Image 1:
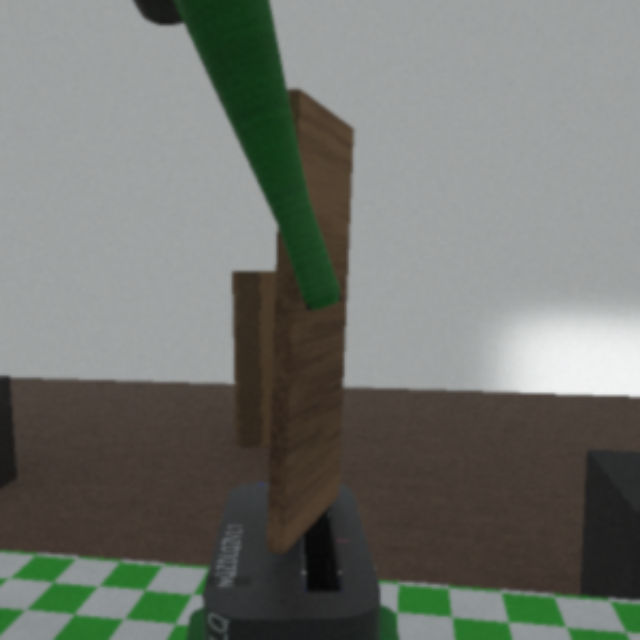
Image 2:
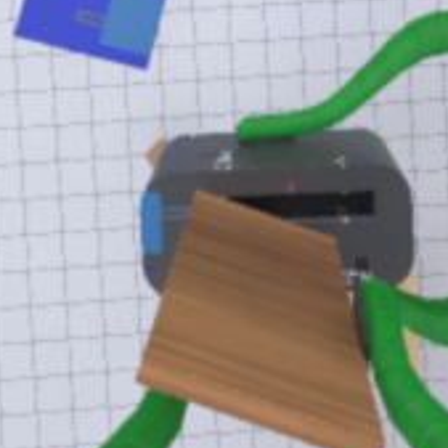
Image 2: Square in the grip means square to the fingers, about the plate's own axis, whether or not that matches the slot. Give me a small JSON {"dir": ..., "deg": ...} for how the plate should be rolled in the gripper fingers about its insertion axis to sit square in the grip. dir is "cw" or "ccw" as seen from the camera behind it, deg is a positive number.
{"dir": "ccw", "deg": 22}
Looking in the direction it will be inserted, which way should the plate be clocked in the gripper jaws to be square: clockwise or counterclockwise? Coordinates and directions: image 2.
Counterclockwise
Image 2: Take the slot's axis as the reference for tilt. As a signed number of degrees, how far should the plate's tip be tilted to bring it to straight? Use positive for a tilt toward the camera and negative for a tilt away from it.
+3°
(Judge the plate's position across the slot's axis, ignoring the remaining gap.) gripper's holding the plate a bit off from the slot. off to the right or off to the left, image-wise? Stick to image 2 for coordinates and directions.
to the left
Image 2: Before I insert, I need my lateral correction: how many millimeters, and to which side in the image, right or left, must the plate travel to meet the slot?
8.2 mm, right
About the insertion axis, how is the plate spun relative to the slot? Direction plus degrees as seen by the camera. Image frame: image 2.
CW 22°
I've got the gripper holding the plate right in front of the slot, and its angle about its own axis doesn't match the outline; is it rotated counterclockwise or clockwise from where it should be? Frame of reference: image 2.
It's rotated 22° clockwise from where it should be.
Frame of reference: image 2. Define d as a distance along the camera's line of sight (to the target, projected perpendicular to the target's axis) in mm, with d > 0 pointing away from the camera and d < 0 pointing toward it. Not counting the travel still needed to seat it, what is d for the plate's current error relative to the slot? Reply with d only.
2.0
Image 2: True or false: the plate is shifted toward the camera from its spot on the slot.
False
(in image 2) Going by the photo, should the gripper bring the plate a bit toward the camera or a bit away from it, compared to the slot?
A bit toward the camera, 2.0 mm.
